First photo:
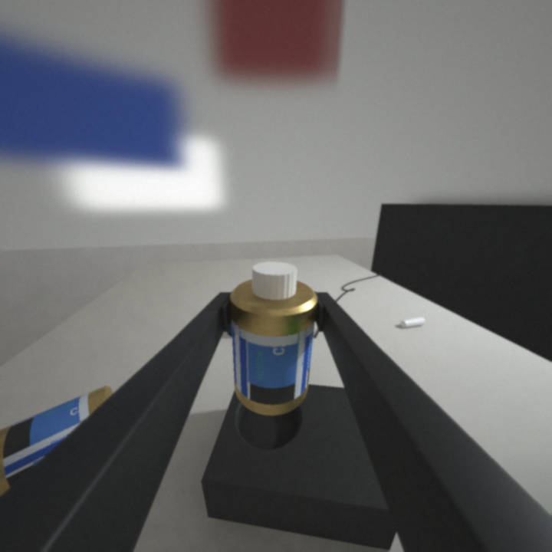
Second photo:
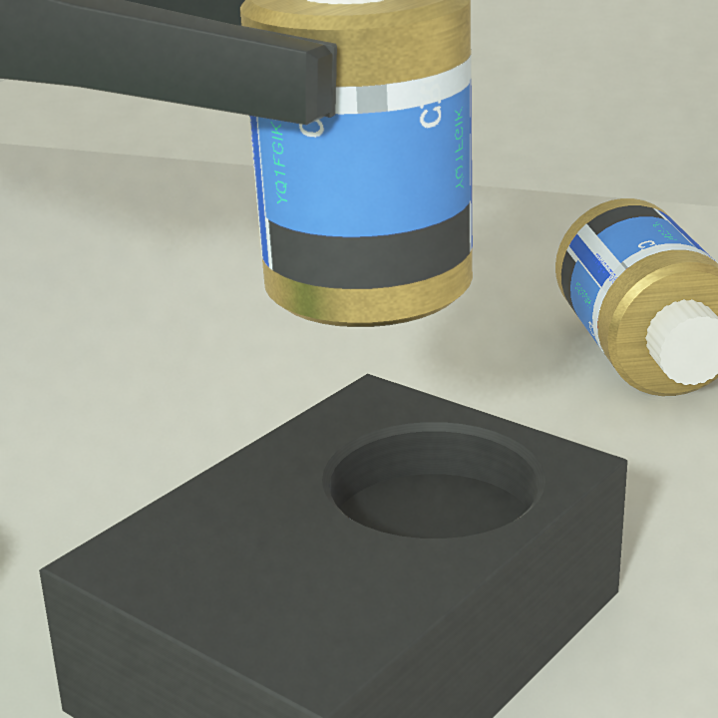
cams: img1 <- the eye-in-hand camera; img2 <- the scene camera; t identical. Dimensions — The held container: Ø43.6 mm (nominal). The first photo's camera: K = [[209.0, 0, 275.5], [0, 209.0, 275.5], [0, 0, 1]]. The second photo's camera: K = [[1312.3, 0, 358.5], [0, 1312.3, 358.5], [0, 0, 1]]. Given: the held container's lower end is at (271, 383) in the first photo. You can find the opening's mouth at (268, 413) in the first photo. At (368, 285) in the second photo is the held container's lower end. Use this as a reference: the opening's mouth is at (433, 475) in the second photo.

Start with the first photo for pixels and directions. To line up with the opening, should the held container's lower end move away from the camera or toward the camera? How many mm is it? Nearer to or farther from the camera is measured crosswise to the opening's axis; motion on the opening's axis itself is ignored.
14 mm away

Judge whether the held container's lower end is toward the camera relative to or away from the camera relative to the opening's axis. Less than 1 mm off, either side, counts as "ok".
Toward

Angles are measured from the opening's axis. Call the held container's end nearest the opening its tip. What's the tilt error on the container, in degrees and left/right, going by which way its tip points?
1.8° left

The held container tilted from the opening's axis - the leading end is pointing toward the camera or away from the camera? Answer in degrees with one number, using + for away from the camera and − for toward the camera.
0.1
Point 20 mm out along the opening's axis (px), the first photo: (268, 393)
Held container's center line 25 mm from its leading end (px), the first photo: (272, 349)
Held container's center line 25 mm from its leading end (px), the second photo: (363, 172)
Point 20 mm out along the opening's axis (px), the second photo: (432, 396)
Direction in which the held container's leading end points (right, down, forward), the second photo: [0.05, 0.88, 0.46]
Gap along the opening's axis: 44 mm
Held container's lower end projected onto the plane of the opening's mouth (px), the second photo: (373, 465)
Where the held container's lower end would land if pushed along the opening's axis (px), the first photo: (271, 433)

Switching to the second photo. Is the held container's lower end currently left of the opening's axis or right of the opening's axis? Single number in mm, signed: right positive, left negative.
-13

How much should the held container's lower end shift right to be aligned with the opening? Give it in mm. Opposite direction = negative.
13
